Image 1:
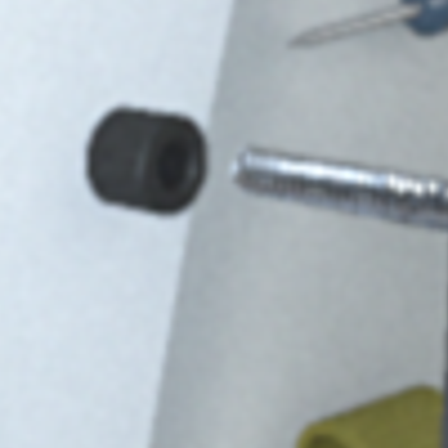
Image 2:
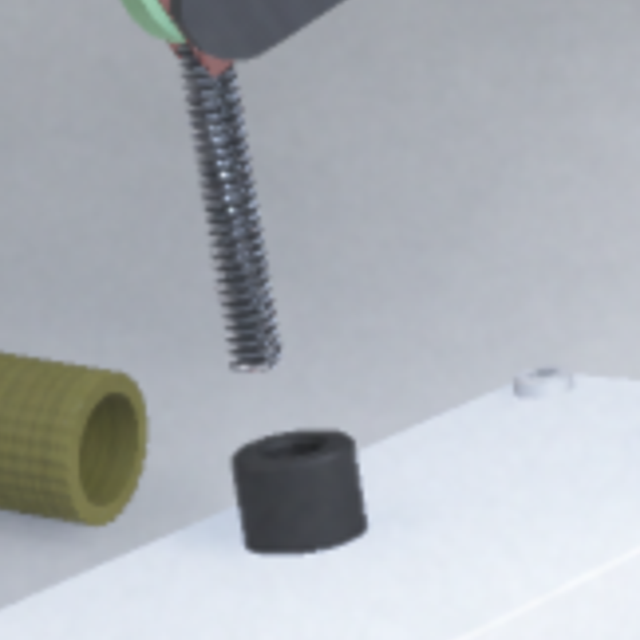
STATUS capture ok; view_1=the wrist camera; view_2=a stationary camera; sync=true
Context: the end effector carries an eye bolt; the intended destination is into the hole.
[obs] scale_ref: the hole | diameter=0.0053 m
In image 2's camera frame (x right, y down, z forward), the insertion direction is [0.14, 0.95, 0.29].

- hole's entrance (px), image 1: [177, 166]
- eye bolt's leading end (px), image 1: [245, 169]
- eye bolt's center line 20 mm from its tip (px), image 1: [416, 200]
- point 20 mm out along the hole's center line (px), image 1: [335, 195]
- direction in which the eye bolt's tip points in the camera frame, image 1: [-0.83, -0.16, 0.54]
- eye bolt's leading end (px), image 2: [256, 365]
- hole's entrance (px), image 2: [292, 446]
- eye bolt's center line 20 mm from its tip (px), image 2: [220, 140]
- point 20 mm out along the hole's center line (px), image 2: [256, 224]
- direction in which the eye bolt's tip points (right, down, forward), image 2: [0.14, 0.95, 0.29]
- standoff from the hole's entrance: 0.76 cm
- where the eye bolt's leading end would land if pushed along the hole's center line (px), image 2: [270, 448]
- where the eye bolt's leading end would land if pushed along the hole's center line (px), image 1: [189, 159]
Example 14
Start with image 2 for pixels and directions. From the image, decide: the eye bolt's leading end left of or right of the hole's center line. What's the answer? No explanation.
left
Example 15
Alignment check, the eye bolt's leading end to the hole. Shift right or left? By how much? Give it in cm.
right, 0.19 cm
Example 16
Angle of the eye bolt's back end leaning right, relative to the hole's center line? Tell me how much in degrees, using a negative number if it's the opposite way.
0.0
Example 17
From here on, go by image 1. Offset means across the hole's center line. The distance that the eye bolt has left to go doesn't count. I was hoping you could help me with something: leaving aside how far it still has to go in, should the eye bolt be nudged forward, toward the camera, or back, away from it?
forward
